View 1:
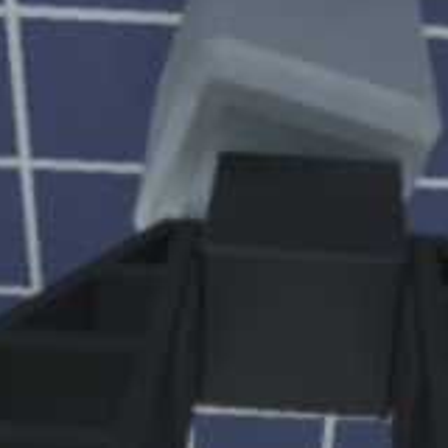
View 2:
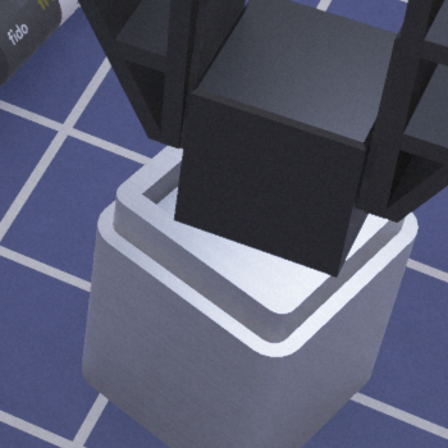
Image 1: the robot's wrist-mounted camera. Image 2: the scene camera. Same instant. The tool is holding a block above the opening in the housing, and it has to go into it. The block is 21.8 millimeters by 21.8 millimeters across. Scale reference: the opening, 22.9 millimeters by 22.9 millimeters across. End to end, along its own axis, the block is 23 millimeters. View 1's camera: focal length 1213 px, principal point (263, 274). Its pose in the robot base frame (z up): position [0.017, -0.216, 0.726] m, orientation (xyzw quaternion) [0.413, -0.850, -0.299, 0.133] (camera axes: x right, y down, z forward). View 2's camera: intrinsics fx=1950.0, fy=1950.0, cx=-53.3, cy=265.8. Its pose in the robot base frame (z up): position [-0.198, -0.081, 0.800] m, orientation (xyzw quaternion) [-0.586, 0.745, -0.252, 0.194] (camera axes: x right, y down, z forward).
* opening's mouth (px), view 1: (282, 204)
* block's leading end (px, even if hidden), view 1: (304, 232)
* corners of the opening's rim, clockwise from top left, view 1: (224, 102), (402, 158), (334, 295), (169, 247)
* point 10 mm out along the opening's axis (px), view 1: (281, 252)
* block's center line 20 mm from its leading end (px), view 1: (298, 323)
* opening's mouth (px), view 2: (264, 193)
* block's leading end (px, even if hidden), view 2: (283, 197)
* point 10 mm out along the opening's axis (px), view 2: (275, 143)
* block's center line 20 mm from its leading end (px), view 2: (305, 81)
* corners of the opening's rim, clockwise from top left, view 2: (141, 194), (251, 101), (387, 192), (279, 292)
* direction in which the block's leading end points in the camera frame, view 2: [-0.01, 0.68, 0.73]
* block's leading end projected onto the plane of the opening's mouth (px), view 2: (280, 211)
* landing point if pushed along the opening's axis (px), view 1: (304, 218)

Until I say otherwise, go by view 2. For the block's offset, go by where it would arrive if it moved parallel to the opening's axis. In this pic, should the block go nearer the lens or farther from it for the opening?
Farther

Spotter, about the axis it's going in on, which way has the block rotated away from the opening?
Counterclockwise

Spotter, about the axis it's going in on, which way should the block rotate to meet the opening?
Clockwise

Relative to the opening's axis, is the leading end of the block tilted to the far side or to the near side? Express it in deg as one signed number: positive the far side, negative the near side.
-6

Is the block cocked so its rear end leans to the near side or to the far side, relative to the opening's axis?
far side
